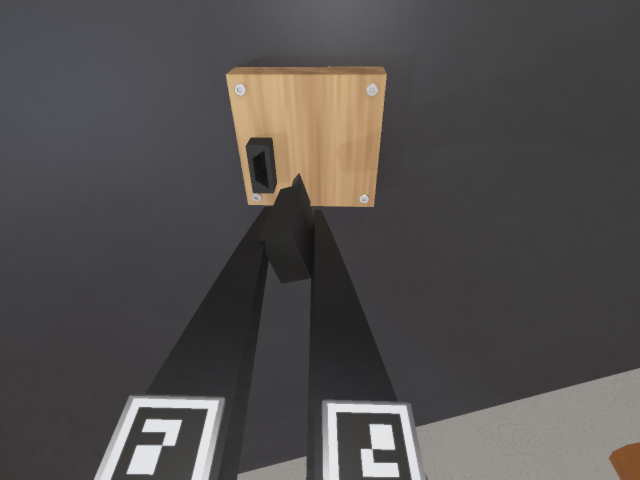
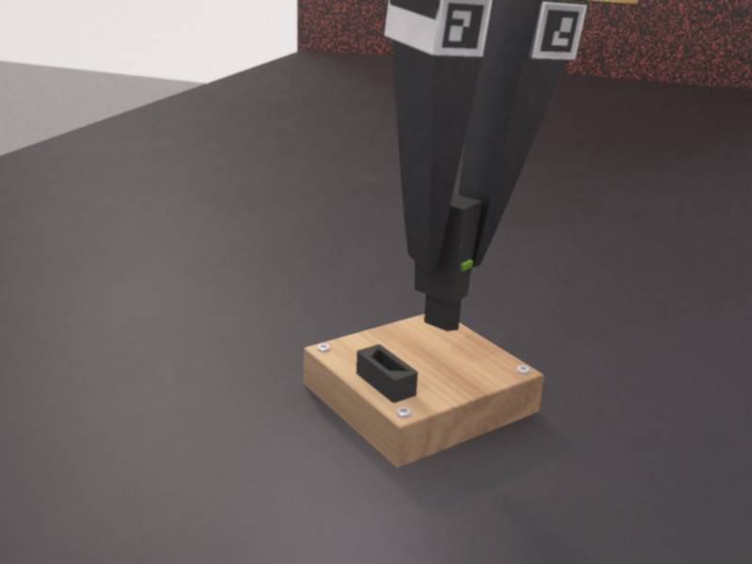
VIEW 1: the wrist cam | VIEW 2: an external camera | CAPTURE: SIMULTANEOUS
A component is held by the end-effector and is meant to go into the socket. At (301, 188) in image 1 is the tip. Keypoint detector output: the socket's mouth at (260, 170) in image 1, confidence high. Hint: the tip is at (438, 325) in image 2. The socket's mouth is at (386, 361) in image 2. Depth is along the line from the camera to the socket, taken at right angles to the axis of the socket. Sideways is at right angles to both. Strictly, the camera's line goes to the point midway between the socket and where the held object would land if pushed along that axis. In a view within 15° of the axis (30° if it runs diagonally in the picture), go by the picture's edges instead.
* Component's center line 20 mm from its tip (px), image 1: (295, 213)
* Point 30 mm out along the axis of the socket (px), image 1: (245, 204)
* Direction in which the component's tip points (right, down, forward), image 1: [0.05, -0.61, 0.79]
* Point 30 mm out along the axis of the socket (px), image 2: (390, 283)
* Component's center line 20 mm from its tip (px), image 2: (442, 273)
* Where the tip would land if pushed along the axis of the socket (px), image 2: (436, 351)
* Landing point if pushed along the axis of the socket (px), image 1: (303, 177)
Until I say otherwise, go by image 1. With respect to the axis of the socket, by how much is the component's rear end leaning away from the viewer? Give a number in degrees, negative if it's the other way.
0
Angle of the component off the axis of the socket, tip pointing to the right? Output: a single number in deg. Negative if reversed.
0
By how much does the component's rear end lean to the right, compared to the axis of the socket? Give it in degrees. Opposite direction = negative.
0
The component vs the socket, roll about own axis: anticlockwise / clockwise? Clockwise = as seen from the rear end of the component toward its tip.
Anticlockwise
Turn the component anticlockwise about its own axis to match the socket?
No
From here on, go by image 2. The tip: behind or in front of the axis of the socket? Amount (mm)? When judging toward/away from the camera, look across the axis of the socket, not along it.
Behind, 10 mm
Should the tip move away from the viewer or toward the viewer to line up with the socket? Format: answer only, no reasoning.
Toward
